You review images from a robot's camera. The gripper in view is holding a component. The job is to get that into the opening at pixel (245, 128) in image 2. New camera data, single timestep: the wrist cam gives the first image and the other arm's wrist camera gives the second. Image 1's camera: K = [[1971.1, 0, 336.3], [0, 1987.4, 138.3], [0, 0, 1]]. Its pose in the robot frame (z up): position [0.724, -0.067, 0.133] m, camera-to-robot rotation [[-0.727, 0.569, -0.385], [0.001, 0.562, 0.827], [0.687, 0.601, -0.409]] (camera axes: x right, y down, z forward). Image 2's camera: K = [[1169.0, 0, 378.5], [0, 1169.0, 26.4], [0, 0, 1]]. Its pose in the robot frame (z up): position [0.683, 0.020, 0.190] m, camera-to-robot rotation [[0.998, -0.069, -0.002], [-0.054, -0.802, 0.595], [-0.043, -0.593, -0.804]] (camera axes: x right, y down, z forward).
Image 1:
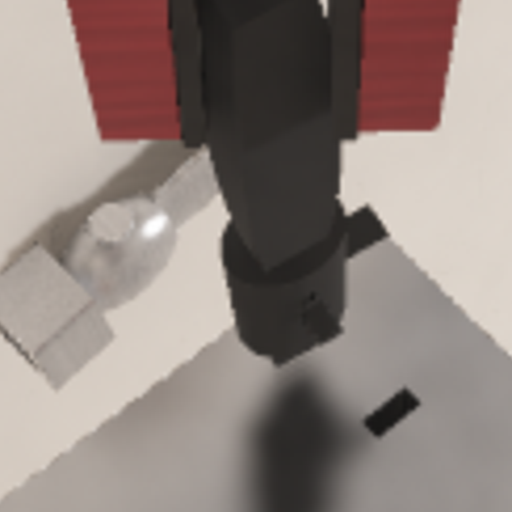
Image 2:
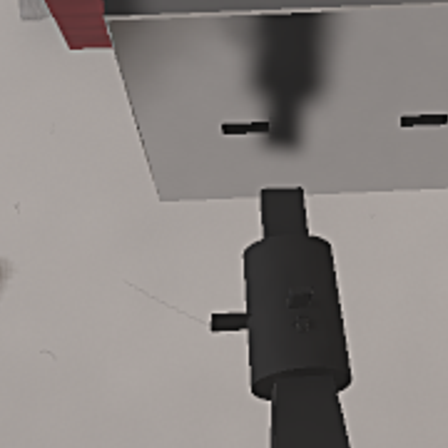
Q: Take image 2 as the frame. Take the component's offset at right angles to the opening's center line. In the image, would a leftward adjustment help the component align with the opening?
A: Yes
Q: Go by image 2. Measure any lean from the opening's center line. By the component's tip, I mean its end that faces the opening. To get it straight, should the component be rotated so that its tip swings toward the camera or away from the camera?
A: Toward the camera
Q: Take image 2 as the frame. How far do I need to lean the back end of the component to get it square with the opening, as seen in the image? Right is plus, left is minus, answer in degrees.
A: -4.9°
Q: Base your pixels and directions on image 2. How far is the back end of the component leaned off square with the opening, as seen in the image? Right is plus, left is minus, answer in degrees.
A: 4.9°
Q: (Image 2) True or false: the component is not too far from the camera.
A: False
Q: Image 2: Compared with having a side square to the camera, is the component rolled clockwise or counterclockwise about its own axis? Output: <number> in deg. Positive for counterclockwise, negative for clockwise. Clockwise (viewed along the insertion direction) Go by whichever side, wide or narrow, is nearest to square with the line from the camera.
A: -8.4
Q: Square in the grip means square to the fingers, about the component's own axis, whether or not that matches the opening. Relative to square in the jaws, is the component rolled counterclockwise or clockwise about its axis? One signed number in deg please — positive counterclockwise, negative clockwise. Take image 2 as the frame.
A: 29.2
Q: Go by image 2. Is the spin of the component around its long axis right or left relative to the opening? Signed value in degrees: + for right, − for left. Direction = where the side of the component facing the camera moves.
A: 9.0
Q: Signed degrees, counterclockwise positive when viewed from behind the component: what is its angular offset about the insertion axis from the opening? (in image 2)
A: -9.0
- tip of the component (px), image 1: (294, 346)
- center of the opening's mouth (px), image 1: (391, 412)
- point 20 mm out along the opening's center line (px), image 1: (399, 300)
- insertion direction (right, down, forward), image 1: [-0.01, 0.55, 0.83]
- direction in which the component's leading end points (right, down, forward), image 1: [0.02, 0.46, 0.89]
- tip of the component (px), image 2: (281, 192)
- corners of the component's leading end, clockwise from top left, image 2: (260, 188), (303, 186), (301, 196), (259, 197)
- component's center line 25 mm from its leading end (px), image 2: (303, 398)
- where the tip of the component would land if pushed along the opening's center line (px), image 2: (281, 169)
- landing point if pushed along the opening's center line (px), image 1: (295, 362)
